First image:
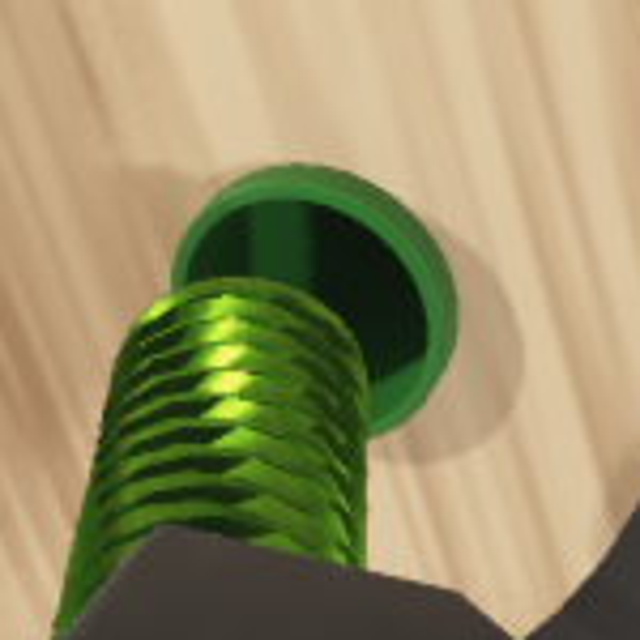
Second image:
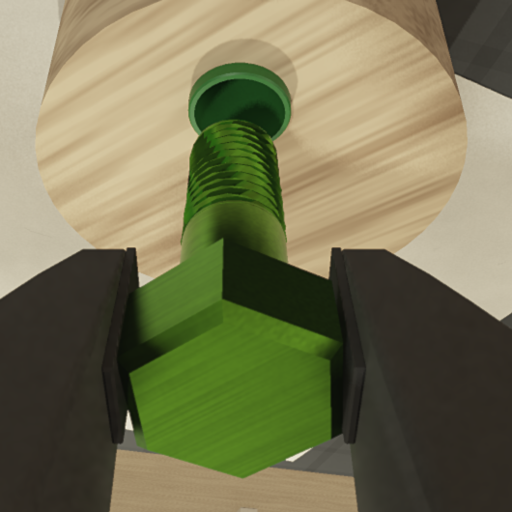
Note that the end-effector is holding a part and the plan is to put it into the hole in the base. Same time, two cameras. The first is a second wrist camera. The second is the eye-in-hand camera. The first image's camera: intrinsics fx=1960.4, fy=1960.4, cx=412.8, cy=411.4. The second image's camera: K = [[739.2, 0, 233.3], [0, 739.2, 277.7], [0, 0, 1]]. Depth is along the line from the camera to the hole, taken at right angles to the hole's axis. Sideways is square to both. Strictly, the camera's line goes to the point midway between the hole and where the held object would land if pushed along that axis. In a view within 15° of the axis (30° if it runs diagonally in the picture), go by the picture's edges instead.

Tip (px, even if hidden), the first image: [242, 381]
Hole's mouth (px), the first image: [304, 318]
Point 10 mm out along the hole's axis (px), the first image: [260, 375]
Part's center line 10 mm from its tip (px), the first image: [232, 461]
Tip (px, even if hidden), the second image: [233, 158]
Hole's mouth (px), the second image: [239, 115]
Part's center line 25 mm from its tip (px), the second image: [233, 216]
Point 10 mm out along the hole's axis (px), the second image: [239, 145]
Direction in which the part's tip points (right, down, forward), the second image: [0.00, -0.59, 0.80]
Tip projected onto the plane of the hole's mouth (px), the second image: [234, 116]
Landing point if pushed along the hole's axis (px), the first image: [303, 304]

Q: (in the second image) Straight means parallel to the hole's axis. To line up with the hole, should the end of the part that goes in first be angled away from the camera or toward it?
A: toward

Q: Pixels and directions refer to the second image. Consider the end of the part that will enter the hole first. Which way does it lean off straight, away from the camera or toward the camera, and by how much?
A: Away from the camera, 18°

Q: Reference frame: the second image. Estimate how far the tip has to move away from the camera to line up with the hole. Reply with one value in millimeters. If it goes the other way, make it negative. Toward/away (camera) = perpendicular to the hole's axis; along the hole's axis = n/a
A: -0.4

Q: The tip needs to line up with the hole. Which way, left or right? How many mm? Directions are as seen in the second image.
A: 1.3 mm right

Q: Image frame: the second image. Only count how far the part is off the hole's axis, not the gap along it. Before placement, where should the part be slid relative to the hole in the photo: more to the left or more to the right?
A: It should be slid more to the right.
